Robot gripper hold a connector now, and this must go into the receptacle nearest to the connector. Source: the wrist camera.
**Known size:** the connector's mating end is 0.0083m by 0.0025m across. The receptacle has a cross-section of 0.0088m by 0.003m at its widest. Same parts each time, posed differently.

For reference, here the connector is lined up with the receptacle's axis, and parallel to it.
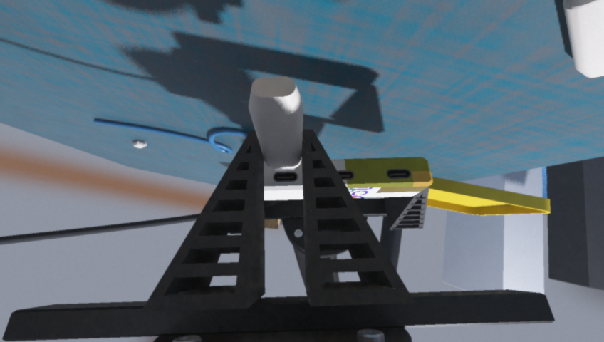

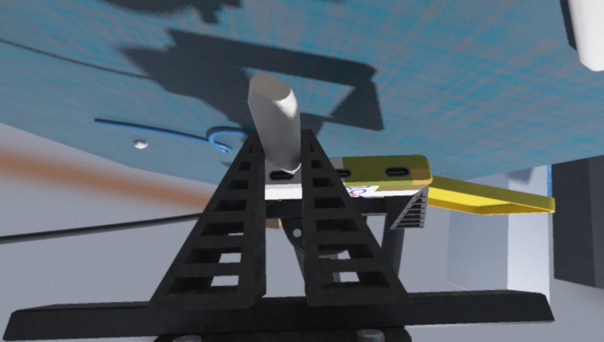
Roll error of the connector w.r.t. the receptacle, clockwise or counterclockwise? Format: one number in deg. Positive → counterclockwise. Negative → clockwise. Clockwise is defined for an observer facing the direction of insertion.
-31.3
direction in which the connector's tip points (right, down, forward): [0.02, 0.38, 0.93]

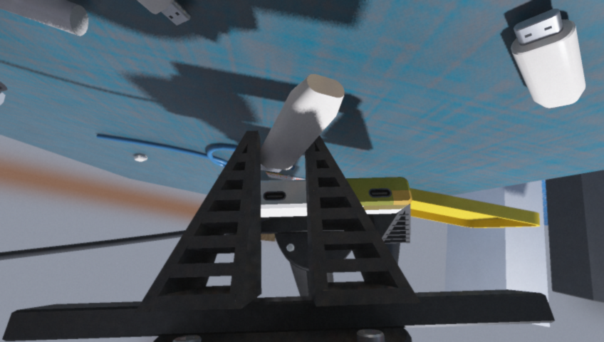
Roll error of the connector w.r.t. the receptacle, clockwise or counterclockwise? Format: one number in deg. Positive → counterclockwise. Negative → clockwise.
0.0
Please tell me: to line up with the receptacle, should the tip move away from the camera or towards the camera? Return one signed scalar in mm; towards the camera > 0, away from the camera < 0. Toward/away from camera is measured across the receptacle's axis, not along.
+3.3
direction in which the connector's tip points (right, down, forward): [-0.37, 0.40, 0.84]

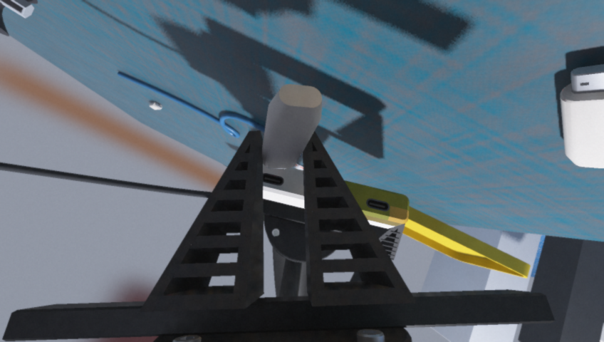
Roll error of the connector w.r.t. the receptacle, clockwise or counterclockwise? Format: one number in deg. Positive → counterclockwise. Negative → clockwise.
+14.4
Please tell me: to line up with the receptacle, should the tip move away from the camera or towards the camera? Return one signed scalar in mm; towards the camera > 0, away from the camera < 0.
+0.2
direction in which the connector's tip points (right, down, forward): [-0.19, 0.32, 0.93]

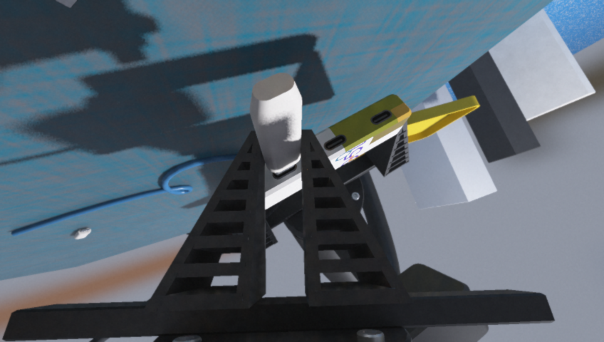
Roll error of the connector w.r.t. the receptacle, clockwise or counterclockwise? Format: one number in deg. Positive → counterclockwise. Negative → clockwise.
0.0
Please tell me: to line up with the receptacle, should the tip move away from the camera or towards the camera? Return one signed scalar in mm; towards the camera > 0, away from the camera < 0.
0.0
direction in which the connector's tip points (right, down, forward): [0.00, 0.38, 0.93]

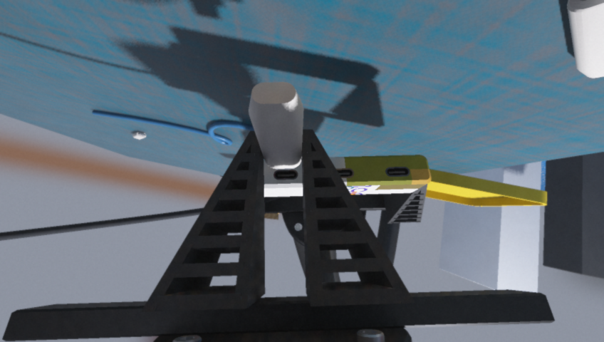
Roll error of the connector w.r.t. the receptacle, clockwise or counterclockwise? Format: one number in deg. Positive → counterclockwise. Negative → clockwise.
0.0
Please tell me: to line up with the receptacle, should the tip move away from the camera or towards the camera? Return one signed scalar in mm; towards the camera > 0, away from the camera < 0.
0.0
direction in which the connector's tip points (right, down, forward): [0.00, 0.33, 0.94]

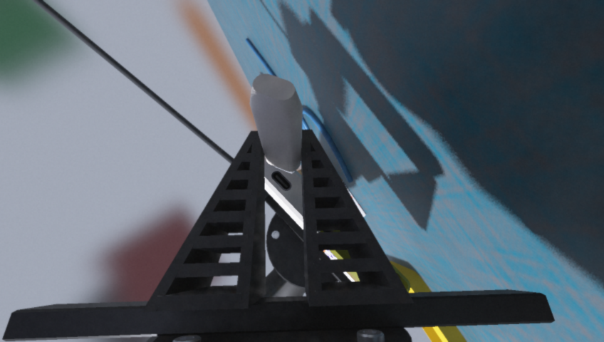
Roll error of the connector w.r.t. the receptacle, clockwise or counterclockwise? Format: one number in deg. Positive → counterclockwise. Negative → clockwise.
+23.0
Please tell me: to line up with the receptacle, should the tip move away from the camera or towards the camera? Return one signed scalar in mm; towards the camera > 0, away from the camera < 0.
+1.4
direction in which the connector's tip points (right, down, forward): [0.00, 0.38, 0.93]

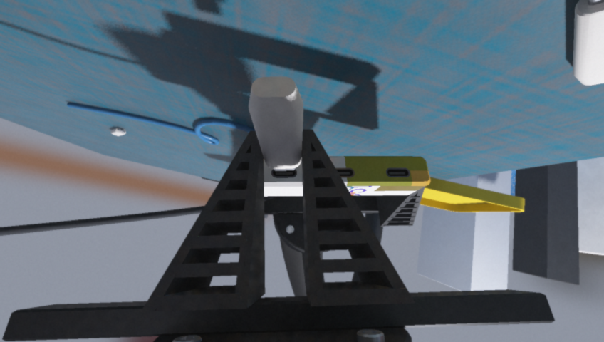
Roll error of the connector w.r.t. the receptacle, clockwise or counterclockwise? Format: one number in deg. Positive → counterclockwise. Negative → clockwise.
0.0
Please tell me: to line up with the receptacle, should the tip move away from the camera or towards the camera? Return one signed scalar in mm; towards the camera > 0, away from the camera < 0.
-0.1
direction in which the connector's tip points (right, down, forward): [0.00, 0.38, 0.93]
